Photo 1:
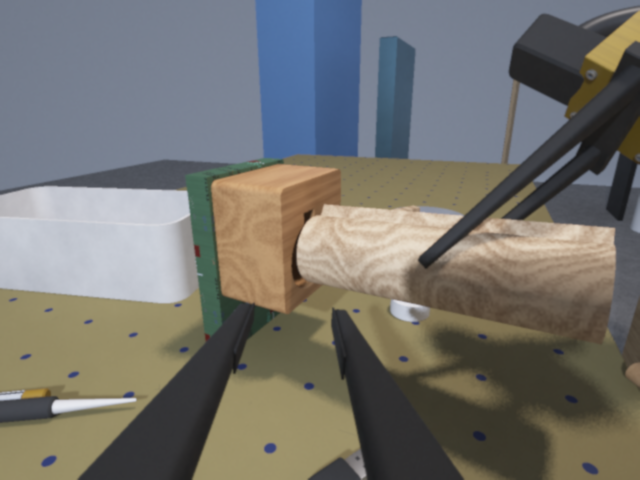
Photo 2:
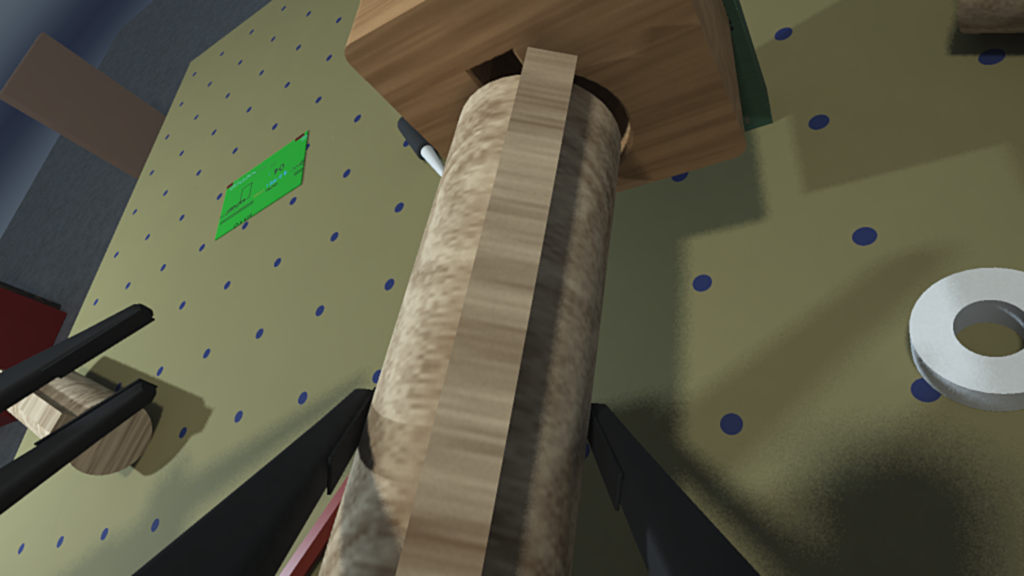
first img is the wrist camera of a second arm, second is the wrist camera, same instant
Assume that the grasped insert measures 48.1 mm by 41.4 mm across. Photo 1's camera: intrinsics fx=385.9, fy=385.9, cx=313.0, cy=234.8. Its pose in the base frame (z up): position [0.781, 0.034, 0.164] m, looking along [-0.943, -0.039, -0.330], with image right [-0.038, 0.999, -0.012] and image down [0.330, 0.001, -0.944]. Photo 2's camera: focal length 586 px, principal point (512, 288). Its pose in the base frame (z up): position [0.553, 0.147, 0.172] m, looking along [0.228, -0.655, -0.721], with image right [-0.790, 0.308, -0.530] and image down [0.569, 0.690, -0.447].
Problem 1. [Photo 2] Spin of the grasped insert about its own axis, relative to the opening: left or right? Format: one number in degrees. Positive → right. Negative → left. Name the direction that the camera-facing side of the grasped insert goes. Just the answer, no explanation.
36.0

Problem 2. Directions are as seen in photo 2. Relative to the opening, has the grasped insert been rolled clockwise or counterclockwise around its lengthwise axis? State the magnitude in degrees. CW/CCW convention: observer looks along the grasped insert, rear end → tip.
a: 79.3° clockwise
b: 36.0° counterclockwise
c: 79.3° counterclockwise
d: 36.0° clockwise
d

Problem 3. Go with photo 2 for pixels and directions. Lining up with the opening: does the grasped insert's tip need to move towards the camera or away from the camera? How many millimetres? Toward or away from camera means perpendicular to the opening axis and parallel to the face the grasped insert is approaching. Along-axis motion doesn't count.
away, 3.8 mm

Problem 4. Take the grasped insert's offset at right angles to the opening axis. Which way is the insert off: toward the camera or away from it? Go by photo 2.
Toward the camera, 3.8 mm.

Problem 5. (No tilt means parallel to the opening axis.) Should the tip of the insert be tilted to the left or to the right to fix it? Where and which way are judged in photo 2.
The tip should be tilted to the left.

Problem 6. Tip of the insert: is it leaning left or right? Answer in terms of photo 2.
Right.

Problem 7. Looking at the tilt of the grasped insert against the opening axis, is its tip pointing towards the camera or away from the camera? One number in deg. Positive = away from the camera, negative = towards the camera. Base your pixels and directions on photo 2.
0.8
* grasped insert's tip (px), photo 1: (316, 248)
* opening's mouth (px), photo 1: (310, 254)
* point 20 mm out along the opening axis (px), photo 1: (338, 260)
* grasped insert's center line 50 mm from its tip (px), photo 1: (393, 260)
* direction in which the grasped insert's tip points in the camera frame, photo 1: [-0.83, -0.11, 0.54]
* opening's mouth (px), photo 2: (548, 138)
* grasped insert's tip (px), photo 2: (538, 141)
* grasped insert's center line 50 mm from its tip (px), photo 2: (502, 313)
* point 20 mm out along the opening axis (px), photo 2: (544, 199)
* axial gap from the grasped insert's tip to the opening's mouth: 4.8 mm
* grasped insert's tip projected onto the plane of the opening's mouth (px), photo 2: (540, 127)
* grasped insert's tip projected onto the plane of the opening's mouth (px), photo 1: (309, 247)
